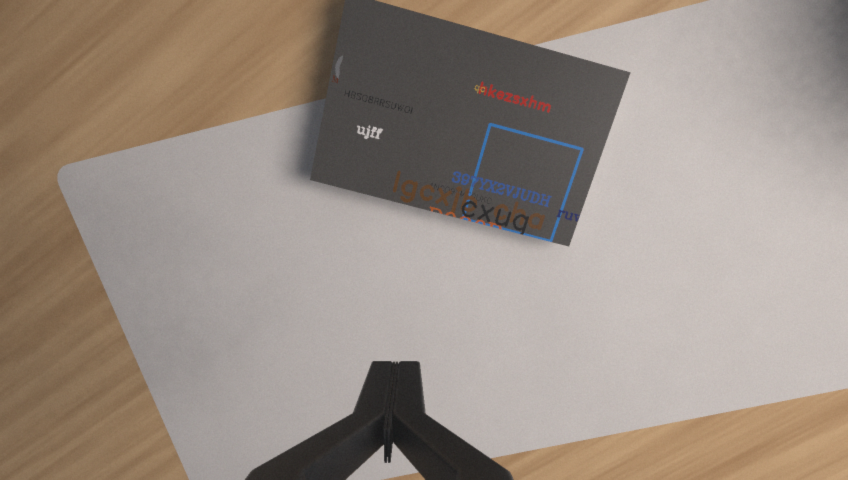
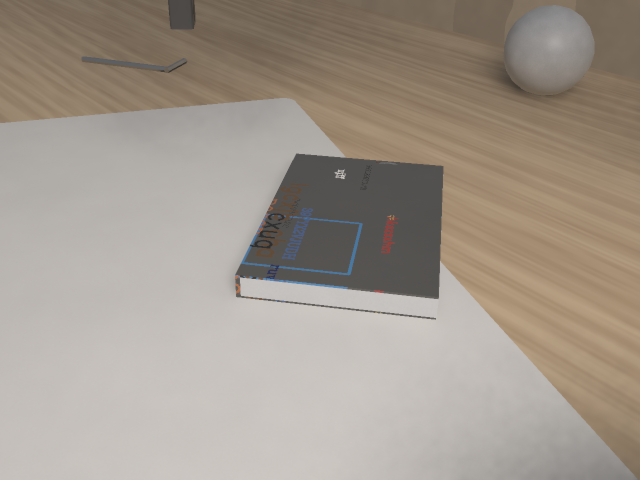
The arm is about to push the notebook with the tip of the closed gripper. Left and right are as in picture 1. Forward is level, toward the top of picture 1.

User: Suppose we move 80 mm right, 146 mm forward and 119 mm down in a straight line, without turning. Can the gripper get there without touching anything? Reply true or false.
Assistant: false
